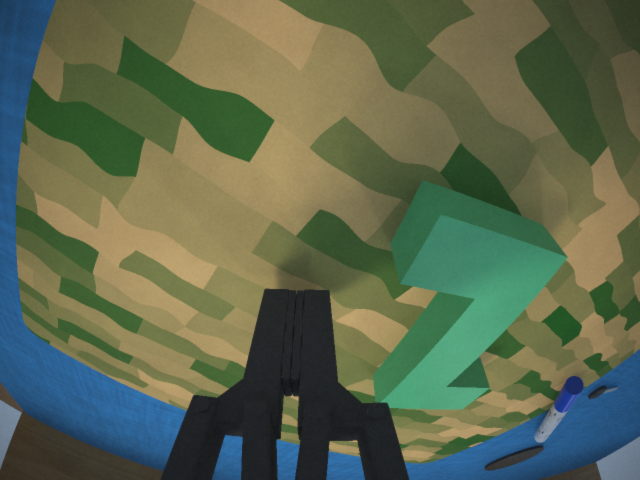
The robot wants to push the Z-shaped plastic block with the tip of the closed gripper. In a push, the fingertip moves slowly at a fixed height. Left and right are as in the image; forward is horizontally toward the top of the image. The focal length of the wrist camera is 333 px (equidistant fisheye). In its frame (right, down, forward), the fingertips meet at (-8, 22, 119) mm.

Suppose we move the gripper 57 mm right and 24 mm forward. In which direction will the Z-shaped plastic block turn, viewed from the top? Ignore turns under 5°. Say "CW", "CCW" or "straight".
CW

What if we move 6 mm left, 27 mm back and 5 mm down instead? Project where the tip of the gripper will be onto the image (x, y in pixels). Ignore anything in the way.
(287, 334)
